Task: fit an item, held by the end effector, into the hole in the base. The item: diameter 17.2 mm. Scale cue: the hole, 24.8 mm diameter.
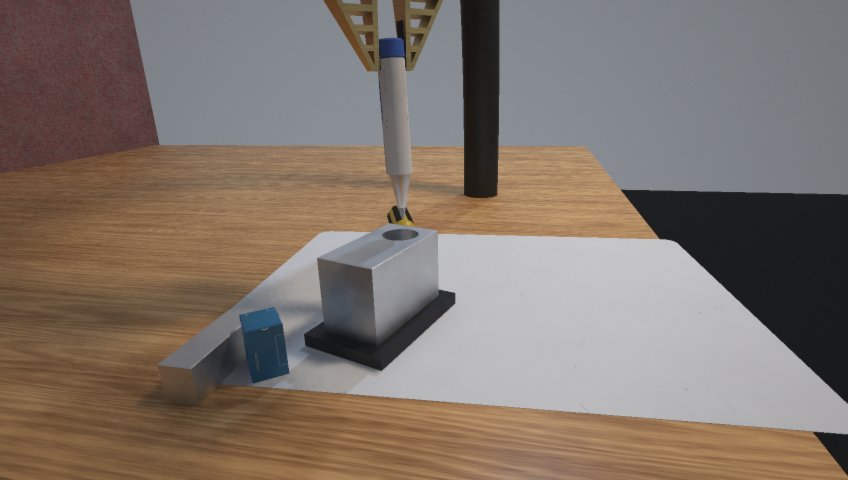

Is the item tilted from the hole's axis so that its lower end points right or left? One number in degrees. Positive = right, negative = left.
1.9

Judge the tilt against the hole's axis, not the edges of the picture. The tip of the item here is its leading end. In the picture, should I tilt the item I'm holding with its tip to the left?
Yes

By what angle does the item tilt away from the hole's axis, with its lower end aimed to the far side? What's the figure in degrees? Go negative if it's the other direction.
-3.7

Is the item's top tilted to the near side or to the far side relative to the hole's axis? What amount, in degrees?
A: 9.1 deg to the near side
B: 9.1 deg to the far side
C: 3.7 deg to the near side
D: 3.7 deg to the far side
D

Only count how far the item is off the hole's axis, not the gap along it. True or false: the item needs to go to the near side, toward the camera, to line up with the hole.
True

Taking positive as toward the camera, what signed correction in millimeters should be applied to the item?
+5 mm

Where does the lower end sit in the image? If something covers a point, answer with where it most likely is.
(402, 218)

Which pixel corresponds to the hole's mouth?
(400, 234)

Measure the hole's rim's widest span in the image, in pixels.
37

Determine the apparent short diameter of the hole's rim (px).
11

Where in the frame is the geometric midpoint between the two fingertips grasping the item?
(390, 70)

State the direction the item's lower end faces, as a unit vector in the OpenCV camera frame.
[0.06, 0.96, 0.26]

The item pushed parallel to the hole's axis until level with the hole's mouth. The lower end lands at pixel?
(403, 232)

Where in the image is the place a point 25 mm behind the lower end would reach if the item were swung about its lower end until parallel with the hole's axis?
(401, 181)

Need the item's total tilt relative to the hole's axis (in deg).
4.2
